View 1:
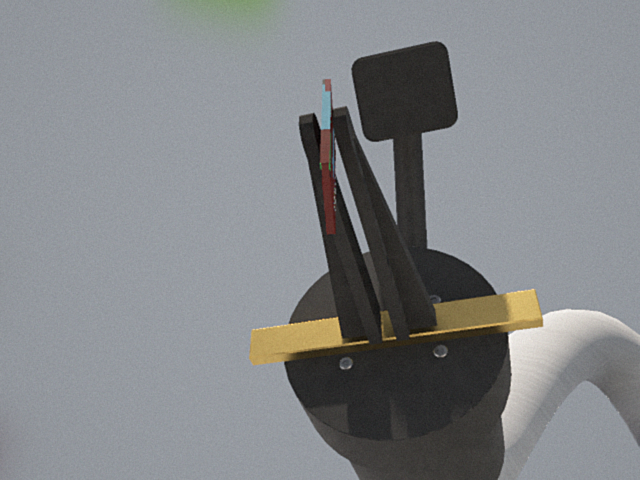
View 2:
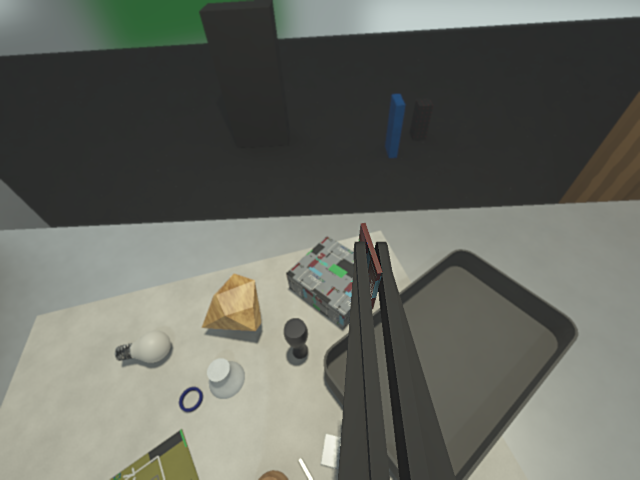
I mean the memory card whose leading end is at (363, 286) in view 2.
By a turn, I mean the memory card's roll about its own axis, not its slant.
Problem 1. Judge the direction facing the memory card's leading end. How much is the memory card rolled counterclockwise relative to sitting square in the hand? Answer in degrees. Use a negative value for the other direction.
-10.3

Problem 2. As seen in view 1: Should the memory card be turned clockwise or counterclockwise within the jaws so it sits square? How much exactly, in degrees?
Counterclockwise, 10.3°

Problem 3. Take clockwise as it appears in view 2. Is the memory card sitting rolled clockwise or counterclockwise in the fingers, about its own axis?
Counterclockwise
